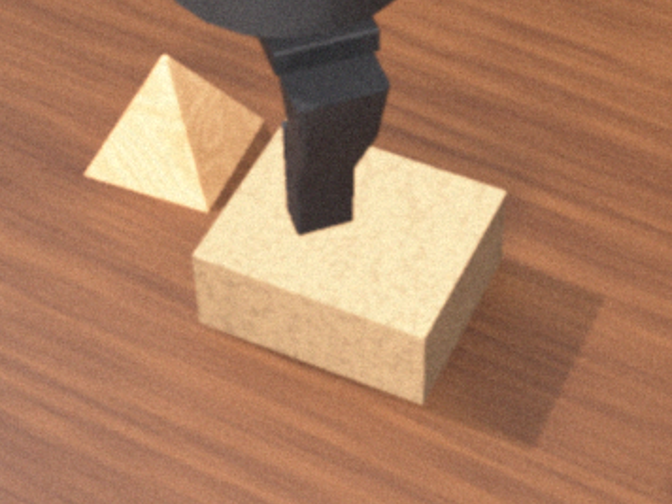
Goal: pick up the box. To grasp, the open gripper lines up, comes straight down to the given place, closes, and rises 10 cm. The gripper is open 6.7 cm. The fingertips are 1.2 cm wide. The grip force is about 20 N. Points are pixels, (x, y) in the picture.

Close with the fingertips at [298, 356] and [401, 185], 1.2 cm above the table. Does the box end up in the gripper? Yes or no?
Yes
